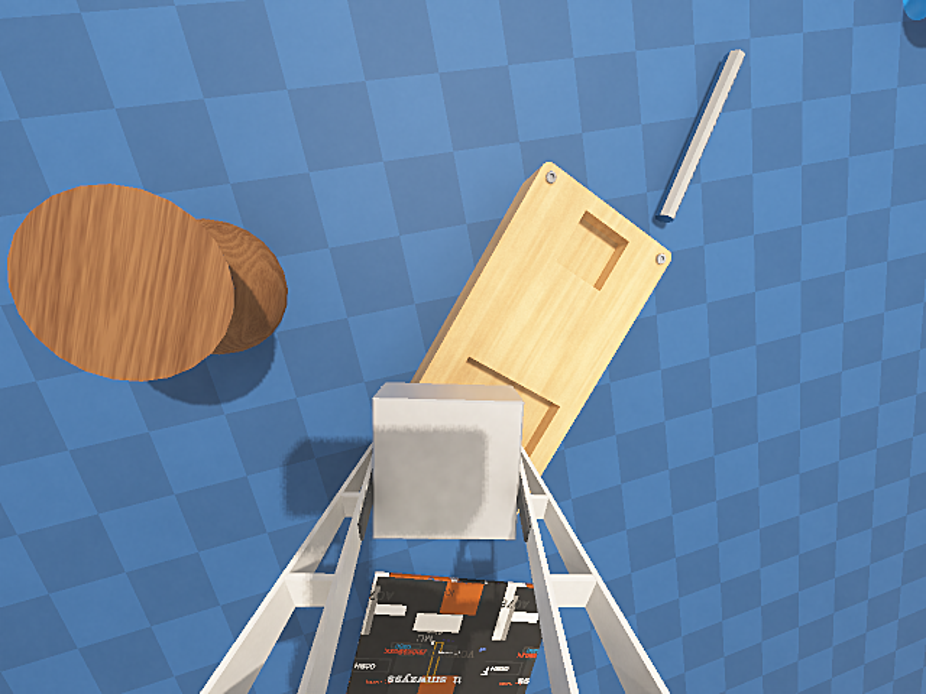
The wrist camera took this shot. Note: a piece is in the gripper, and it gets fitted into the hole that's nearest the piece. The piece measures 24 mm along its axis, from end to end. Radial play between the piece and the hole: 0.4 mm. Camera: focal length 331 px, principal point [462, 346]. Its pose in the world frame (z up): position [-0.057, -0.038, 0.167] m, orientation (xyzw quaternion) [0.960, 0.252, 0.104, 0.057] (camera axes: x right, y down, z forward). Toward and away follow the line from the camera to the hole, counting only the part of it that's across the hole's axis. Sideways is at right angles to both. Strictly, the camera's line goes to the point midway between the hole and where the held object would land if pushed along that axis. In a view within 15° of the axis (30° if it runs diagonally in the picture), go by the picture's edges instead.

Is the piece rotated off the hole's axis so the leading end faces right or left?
Right
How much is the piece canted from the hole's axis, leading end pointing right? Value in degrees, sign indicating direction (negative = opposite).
+6
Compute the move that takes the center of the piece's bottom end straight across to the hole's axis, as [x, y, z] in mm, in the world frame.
[18.9, 9.1, 0.0]
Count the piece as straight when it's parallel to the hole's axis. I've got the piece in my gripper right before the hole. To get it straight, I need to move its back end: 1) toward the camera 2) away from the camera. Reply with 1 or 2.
2
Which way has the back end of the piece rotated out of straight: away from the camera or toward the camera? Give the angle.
Toward the camera, 5°
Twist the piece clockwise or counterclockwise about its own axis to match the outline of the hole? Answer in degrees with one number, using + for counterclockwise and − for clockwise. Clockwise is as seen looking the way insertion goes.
-28
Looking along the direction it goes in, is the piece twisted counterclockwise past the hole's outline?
Yes.
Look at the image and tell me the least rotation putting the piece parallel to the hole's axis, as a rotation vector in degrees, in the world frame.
[-2, 8, 0]
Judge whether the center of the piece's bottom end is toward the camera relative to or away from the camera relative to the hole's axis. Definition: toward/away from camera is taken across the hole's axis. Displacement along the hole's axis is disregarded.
Toward
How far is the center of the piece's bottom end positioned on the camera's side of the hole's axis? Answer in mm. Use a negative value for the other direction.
+9.5
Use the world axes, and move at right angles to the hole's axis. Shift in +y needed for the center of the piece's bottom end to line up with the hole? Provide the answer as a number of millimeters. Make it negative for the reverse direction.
+9.1
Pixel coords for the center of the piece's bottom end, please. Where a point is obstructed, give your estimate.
[447, 443]
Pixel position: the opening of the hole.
[488, 430]
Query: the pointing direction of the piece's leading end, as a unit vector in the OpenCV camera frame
[-0.03, -0.13, 0.99]
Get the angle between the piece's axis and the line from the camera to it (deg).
24
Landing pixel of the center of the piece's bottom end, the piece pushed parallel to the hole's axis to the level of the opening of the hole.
[443, 430]
